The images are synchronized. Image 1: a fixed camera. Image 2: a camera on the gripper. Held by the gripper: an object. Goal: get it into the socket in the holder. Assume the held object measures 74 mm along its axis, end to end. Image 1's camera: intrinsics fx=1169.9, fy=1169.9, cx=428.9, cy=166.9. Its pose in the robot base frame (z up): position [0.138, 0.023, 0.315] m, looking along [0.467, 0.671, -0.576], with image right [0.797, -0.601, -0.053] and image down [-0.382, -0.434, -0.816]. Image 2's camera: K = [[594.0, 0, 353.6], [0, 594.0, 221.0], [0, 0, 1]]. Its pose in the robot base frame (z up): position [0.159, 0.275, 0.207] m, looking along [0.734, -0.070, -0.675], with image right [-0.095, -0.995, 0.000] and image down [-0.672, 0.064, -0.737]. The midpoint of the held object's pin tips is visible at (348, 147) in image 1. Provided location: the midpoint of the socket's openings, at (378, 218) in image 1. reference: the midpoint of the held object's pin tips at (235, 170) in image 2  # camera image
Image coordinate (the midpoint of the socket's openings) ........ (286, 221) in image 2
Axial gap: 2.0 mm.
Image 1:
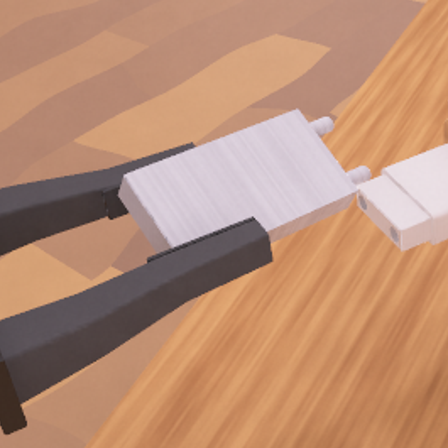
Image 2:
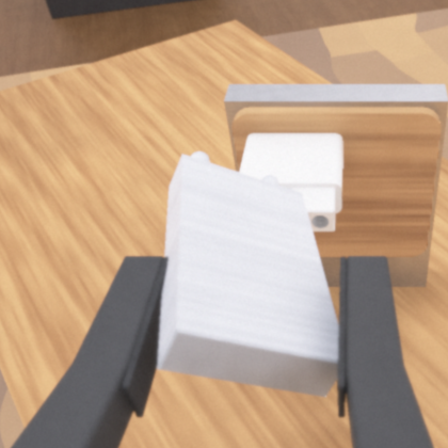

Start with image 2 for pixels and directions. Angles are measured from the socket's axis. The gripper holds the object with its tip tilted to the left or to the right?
The tip is tilted to the left.
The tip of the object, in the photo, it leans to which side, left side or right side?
left
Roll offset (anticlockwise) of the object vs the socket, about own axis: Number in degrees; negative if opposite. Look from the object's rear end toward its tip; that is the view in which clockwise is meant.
-28.7
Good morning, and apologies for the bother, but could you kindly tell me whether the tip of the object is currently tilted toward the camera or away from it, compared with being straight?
Away
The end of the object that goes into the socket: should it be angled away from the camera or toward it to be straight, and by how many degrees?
Toward the camera, 9.9°
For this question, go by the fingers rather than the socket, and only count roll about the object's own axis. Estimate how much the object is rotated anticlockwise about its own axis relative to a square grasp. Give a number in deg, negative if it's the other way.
-27.9
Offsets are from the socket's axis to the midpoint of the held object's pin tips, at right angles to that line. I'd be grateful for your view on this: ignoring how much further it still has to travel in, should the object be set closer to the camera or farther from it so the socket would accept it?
farther
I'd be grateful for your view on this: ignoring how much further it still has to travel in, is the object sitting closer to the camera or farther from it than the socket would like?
closer
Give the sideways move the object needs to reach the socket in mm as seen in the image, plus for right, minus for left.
+17.6 mm
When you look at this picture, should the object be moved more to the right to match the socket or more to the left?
right
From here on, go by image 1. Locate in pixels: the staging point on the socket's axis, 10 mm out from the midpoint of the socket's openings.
(351, 229)
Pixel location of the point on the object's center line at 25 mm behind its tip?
(287, 173)
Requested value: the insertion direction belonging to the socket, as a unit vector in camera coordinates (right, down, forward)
[0.85, -0.34, 0.40]
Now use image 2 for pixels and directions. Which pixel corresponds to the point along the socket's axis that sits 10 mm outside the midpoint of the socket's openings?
(283, 244)
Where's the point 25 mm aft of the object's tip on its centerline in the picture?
(240, 219)
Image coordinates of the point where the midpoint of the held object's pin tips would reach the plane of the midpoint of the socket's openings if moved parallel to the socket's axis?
(236, 166)
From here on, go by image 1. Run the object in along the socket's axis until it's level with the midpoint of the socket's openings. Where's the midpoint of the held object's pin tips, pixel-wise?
(353, 145)
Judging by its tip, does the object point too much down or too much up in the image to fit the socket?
up
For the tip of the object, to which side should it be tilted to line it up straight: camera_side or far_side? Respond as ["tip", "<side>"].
["tip", "camera_side"]
